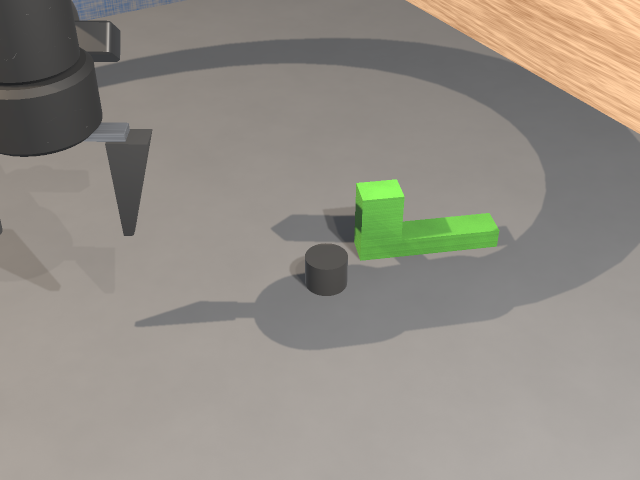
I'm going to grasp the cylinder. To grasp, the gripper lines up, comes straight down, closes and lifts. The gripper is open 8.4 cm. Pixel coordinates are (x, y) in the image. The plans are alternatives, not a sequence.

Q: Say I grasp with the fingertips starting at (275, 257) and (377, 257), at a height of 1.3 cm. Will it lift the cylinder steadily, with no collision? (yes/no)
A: no

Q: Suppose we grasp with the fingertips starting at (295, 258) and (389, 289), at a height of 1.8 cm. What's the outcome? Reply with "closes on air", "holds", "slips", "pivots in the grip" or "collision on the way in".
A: holds

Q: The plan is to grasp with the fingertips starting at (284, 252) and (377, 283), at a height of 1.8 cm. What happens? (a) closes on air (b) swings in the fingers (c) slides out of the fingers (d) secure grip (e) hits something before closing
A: d

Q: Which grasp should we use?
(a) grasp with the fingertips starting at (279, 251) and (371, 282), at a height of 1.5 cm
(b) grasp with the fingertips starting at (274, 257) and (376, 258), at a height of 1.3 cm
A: (a)

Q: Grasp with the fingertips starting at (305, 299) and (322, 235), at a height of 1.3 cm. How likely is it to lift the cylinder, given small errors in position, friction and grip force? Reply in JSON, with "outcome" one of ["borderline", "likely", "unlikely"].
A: {"outcome": "borderline"}

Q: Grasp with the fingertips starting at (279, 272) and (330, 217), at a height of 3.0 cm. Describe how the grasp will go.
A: The fingers miss it, and close on air.
